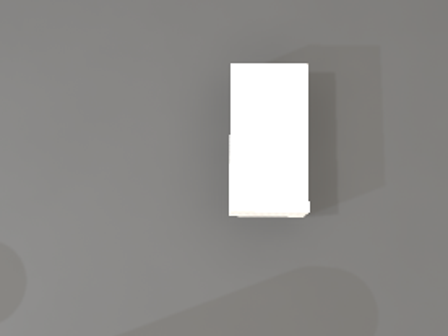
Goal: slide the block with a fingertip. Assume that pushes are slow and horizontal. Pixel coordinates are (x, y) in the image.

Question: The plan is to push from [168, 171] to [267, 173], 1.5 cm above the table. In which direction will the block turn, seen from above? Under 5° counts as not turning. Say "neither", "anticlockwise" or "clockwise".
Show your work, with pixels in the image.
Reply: In the image, it goes mostly right.
The center of mass is at [267, 140].
The push's line passes below the center of mass.
Pushing right, below the center of mass, turns it counterclockwise.
Answer: anticlockwise
